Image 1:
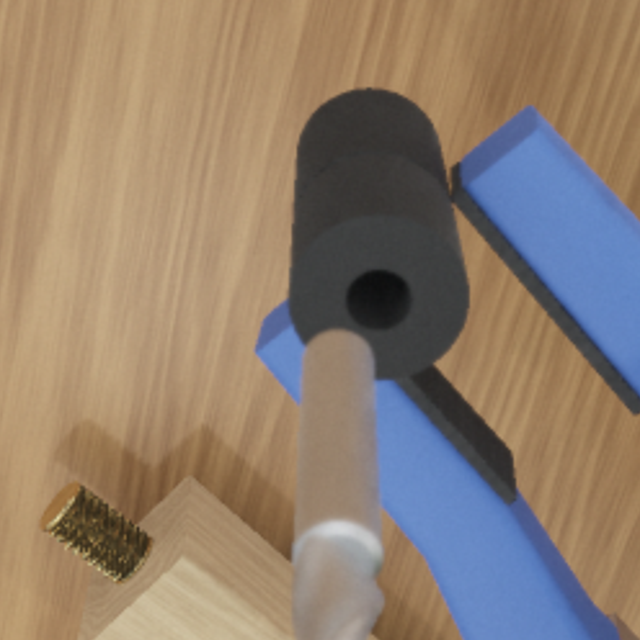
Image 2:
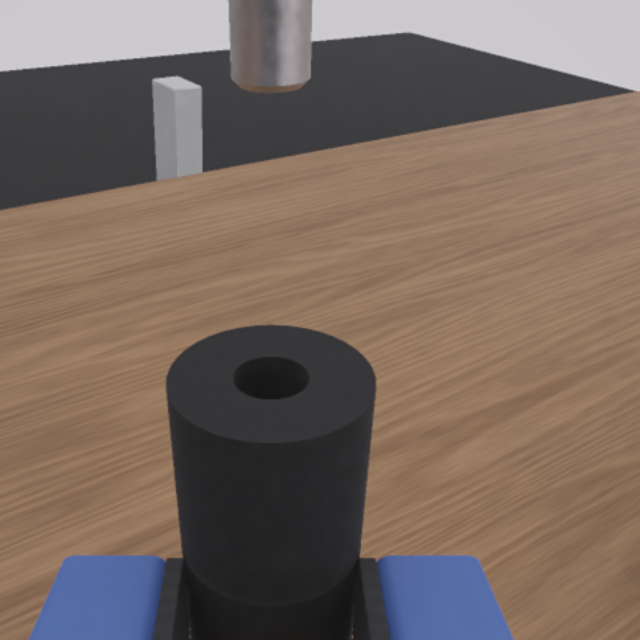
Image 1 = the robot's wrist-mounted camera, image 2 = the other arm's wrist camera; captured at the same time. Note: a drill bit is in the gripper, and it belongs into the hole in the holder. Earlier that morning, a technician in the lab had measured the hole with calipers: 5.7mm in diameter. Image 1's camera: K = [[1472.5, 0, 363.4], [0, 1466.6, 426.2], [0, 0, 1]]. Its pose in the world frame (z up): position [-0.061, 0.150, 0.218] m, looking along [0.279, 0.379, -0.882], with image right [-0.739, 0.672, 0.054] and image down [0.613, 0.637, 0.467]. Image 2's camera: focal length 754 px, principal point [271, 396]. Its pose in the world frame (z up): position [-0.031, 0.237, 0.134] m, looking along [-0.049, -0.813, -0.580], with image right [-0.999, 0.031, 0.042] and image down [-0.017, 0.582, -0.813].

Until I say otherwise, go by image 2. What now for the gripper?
Move the drill bit 5 mm nearer to the camera. Then slide it straight in.
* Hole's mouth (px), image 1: [378, 300]
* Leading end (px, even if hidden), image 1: [337, 359]
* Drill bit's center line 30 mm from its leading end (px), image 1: [337, 608]
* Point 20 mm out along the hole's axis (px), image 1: [387, 414]
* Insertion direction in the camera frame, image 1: [-0.02, -0.49, 0.87]
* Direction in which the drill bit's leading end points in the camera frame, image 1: [-0.02, -0.49, 0.87]
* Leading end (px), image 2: [270, 85]
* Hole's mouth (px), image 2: [271, 377]
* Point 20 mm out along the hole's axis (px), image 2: [271, 92]
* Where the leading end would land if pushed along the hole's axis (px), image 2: [270, 339]
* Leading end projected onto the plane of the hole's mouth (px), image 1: [336, 255]
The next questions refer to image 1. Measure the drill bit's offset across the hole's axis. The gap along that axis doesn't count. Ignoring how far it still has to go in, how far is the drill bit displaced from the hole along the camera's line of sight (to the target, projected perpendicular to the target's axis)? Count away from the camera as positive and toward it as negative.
-4 mm
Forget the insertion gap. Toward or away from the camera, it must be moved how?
Away from the camera
